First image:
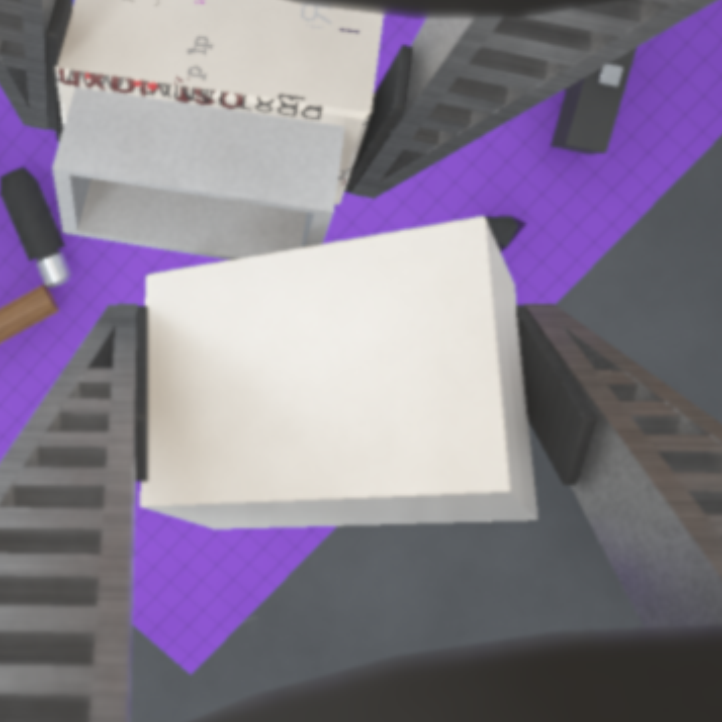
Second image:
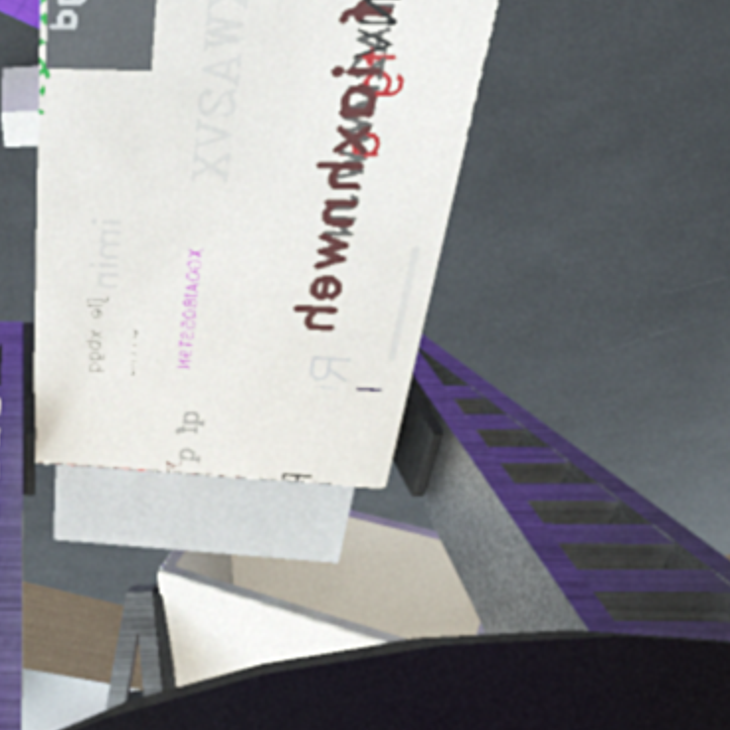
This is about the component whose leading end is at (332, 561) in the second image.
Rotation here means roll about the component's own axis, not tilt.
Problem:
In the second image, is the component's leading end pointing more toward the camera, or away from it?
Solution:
toward

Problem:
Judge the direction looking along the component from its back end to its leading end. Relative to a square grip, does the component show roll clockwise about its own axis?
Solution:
no

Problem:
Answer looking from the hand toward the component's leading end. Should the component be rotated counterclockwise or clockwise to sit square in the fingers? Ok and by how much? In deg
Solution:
clockwise, 27°

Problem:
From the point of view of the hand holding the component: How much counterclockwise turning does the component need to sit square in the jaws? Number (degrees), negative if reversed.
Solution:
-27

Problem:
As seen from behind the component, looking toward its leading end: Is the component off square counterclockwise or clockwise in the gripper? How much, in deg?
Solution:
counterclockwise, 27°
